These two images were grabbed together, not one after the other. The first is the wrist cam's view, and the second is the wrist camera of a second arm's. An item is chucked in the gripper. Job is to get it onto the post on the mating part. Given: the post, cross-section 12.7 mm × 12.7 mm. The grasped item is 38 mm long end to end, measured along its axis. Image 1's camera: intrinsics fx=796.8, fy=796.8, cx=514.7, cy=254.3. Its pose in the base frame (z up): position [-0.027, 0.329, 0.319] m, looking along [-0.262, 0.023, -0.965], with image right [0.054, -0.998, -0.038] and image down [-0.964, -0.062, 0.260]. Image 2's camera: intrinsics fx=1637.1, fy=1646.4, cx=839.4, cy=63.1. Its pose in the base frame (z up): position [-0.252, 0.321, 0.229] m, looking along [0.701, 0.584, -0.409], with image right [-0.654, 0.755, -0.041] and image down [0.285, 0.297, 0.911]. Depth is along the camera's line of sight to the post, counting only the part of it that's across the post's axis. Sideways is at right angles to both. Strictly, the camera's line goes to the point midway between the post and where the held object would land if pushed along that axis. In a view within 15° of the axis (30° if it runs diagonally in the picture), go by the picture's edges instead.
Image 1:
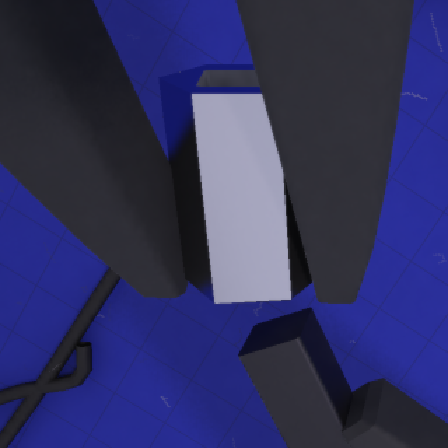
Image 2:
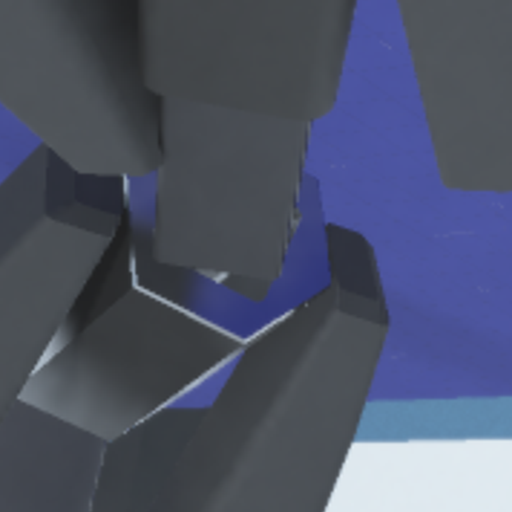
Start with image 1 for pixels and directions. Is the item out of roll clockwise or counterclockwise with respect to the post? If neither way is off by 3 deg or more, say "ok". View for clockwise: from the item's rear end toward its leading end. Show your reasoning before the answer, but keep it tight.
Across its leading end, its midline runs from (188, 278) to (322, 272)
Matched to the post, that would run from (191, 272) to (321, 277)
So it's rolled about 11° counterclockwise
=> Counterclockwise

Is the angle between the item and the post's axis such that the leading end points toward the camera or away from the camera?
Away

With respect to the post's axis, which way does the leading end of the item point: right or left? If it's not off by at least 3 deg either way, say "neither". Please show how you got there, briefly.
Leading end at (256, 275)
30 mm back along its center line: (244, 123)
If it were straight, that would be at (184, 131)
The difference has a component of 56.3 px right
At about 5.83 px/mm, that's 56.3 / 5.83 = 9.7 mm
Its rear end leans asin(9.7 / 30) = 19° that way, so its leading end points left
=> Left

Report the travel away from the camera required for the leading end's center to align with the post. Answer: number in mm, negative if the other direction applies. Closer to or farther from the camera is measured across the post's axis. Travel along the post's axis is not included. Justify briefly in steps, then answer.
Image 1: leading end at (256, 275), post at (275, 331)
Image 2: leading end at (232, 229), post at (229, 217)
Let g be the gap along the axis, d the offset away from image 1's camera, and s the offset to the right in image 1
s ≈ 1.5 mm
In image 1 it looks 11.3 mm out along the axis: 0.93 g + 0.37 d = 11.3
In image 2 it looks 1.3 mm out along the axis: 0.44 g - 0.78 d - 0.45 s = 1.3
Solving: g = 10.7 mm, d = 3.5 mm
=> -3.5

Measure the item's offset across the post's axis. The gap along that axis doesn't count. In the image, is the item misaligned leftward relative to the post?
No

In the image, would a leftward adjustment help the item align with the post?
Yes
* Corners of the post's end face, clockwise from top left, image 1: (254, 324), (312, 306), (299, 337), (236, 357)
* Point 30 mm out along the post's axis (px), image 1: (205, 192)
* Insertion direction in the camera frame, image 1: [0.31, 0.87, 0.39]
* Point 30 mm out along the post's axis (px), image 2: (216, 328)
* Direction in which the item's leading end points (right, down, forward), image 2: [0.66, -0.42, -0.62]
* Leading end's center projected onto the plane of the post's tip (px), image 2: (237, 185)
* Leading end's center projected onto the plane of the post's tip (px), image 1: (280, 321)

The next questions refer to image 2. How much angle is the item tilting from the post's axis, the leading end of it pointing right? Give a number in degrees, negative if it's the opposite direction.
21
